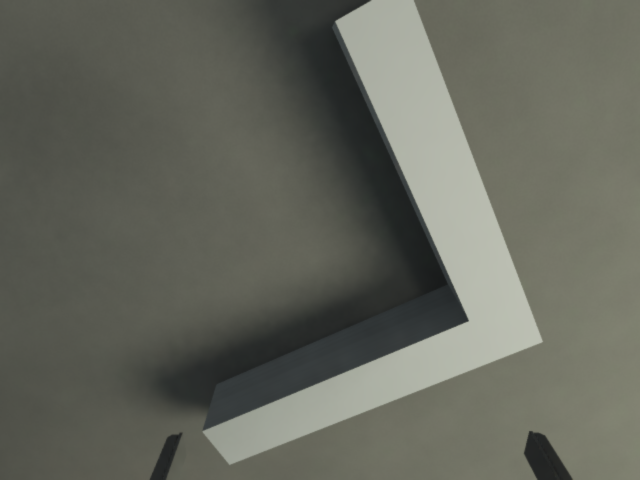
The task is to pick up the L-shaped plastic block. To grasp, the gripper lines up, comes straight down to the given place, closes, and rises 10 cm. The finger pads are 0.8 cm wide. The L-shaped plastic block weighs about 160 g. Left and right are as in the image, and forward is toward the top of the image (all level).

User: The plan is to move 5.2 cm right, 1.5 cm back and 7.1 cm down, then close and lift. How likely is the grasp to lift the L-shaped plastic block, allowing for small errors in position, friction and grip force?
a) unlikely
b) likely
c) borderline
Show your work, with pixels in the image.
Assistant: Open fingertips: [360, 331] and [568, 331]
Their height above the table: 1.9 cm
Way in: clear.
The fingers overlap it by 1.1 cm from their tips.
Width at the pads: 5.8 cm
Once gripped, the pads press on it about 20° from head-on.
Weight: about 160 g
Center of mass: [389, 286], 3.6 cm horizontally from the middle of where it's gripped
The pads can hold that.
Answer: b

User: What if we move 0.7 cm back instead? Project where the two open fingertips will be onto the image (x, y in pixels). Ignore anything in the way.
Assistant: [188, 462] and [521, 461]

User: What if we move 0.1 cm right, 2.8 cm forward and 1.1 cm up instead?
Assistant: [157, 385] and [577, 384]

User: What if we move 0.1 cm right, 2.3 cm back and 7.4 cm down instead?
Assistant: [240, 343] and [443, 343]
